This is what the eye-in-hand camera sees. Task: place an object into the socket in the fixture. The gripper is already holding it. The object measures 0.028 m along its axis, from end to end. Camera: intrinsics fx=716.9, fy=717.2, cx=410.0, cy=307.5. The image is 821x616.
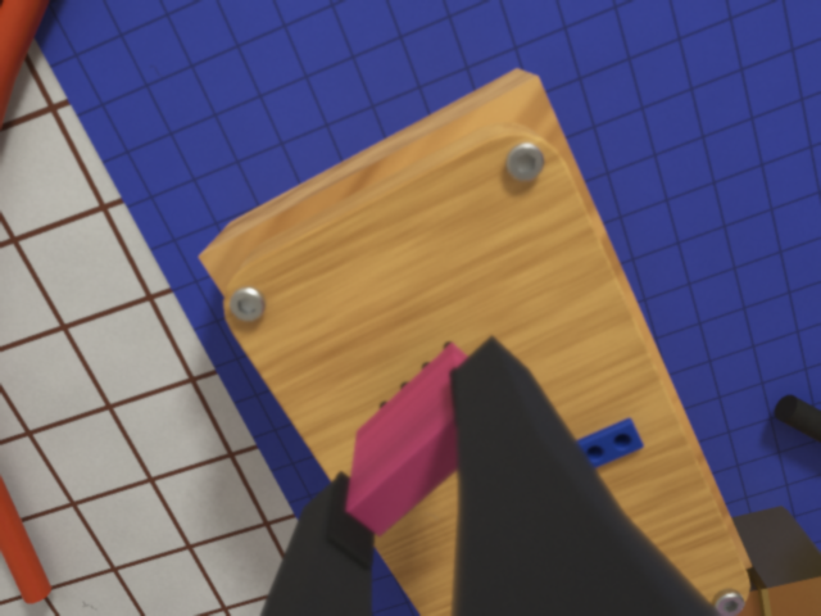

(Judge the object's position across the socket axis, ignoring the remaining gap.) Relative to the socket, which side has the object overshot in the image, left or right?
Left
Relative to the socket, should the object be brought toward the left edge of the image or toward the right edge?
It should be brought toward the right edge.
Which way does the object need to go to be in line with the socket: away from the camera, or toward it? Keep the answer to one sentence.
It needs to go away from the camera.
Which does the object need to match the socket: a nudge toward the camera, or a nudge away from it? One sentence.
It needs a nudge away from the camera.
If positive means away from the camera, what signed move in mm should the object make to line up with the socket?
+23 mm
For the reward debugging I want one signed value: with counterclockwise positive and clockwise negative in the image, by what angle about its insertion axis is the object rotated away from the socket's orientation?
18°
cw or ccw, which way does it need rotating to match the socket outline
cw
